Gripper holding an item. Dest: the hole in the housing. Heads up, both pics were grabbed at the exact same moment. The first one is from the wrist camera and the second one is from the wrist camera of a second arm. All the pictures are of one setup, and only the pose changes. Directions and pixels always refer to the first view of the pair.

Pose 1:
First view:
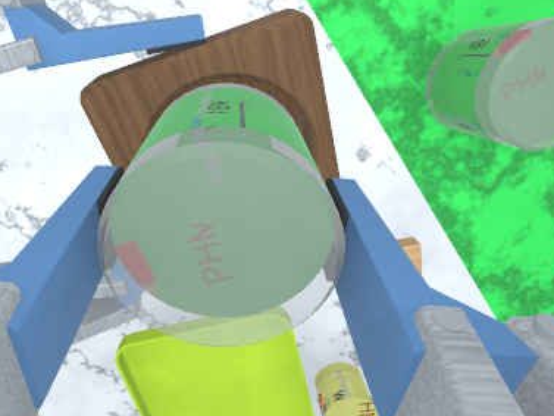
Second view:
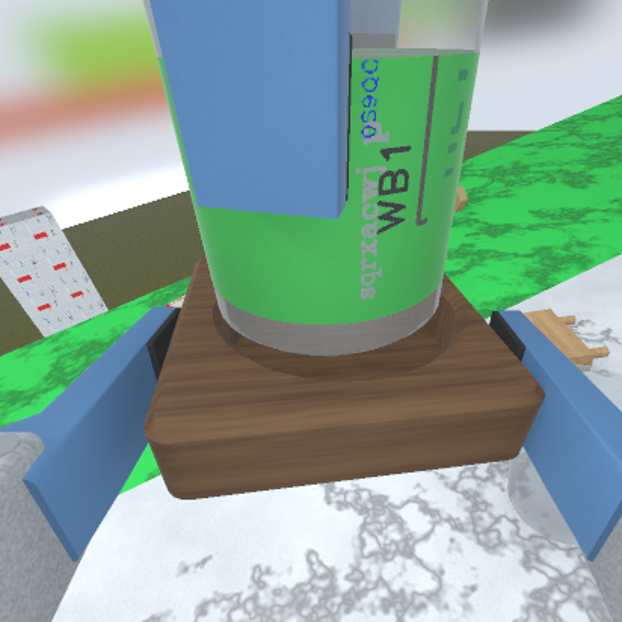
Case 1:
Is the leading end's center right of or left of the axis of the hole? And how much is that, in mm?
left, 1.4 mm
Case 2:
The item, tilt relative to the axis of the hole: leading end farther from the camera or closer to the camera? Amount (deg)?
farther, 2°
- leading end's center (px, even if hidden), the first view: (225, 161)
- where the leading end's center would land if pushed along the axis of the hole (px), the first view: (225, 158)

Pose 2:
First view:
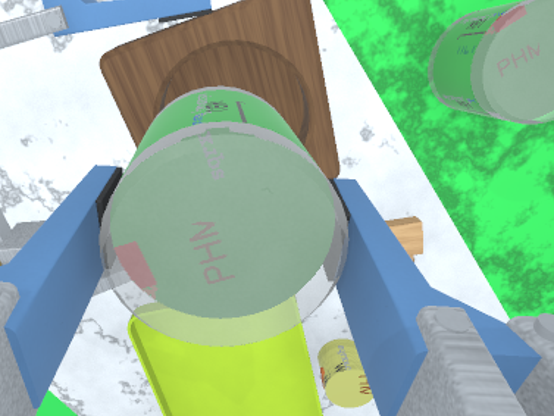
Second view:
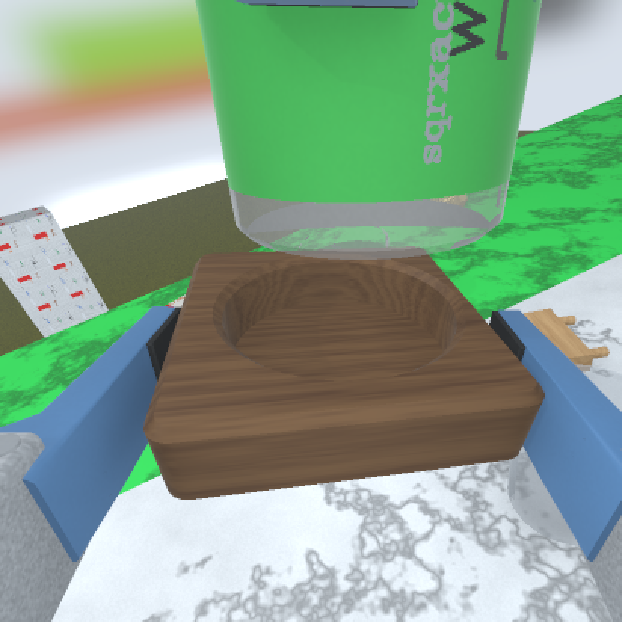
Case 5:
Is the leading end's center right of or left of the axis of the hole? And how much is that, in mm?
left, 4.7 mm
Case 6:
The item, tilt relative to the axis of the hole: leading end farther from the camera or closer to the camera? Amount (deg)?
farther, 4°
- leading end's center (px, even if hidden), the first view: (218, 165)
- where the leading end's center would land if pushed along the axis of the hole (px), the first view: (221, 142)
